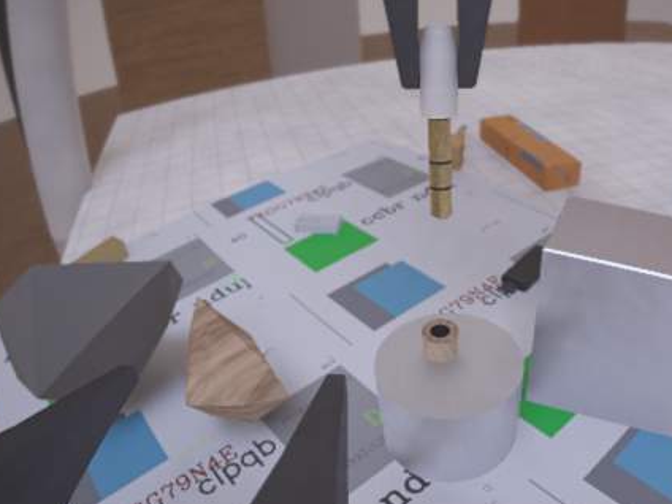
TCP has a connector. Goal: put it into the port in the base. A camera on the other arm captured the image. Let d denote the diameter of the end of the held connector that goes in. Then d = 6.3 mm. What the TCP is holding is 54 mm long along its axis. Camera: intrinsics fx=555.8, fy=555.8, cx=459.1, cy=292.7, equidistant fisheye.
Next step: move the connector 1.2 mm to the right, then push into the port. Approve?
Not yet. That move goes the wrong way. Tilt the connector's rear end 7° toward the viewer, pivoting on its tip. Move the connector 1.2 mm to the left. Then slide it straight in.
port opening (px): (440, 331)
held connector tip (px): (441, 216)
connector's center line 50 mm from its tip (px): (438, 41)
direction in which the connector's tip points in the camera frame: [0.00, 0.86, 0.52]
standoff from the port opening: 44.1 mm
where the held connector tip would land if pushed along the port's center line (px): (443, 331)
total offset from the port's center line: 1.2 mm
